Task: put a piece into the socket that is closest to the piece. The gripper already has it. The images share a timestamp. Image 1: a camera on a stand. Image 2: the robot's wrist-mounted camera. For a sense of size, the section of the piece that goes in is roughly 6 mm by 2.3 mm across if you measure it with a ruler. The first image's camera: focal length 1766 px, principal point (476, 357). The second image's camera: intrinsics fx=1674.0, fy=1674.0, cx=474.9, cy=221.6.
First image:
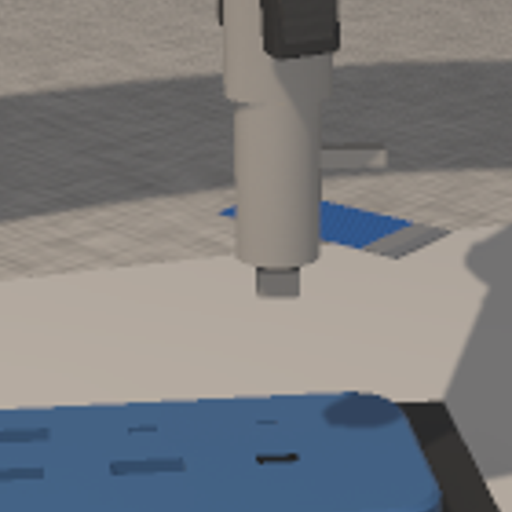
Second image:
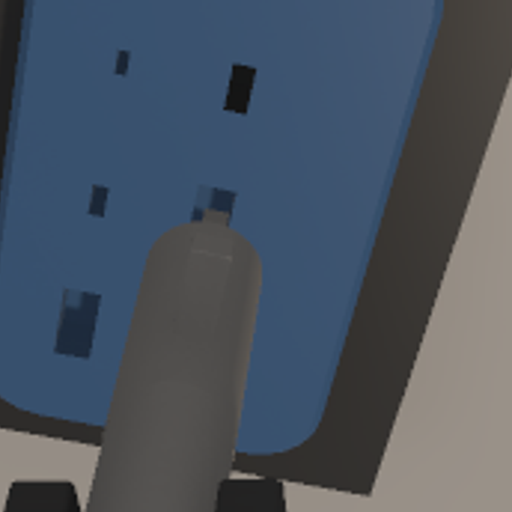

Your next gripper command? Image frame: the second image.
It's lined up and straight, so guide it straight in.
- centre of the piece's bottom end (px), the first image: (277, 295)
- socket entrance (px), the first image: (277, 458)
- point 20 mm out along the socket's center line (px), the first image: (278, 335)
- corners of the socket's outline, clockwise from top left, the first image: (255, 456), (297, 453), (299, 461), (257, 463)
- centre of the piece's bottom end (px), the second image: (211, 233)
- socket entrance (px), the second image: (240, 89)
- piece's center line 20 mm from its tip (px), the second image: (184, 370)
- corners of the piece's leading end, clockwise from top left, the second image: (205, 207), (229, 212), (218, 259), (194, 254)
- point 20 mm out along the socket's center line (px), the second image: (219, 195)
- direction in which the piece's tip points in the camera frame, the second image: [0.00, -0.60, 0.80]
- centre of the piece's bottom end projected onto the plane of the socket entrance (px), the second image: (239, 89)
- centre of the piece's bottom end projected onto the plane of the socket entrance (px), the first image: (277, 458)
